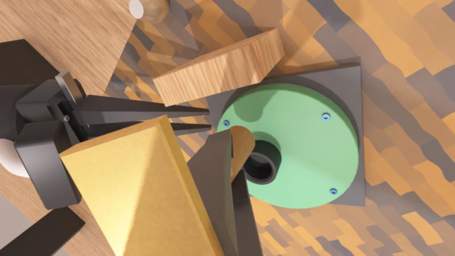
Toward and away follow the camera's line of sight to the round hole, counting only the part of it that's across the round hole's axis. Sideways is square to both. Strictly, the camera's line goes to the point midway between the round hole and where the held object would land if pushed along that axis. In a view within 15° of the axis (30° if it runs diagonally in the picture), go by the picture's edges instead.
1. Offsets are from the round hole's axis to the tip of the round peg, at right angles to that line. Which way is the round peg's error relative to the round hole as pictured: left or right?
Left
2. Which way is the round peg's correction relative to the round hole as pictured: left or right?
Right
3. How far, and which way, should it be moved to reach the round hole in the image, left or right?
25.6 mm right
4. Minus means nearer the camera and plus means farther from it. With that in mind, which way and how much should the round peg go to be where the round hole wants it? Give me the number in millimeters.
+26.9 mm
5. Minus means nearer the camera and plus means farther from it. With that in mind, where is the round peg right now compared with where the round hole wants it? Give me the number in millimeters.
-26.9 mm
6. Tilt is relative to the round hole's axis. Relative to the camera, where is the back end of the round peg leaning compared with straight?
Toward the camera
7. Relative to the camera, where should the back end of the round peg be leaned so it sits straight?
Away from the camera
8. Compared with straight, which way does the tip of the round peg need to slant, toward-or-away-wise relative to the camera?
Toward the camera
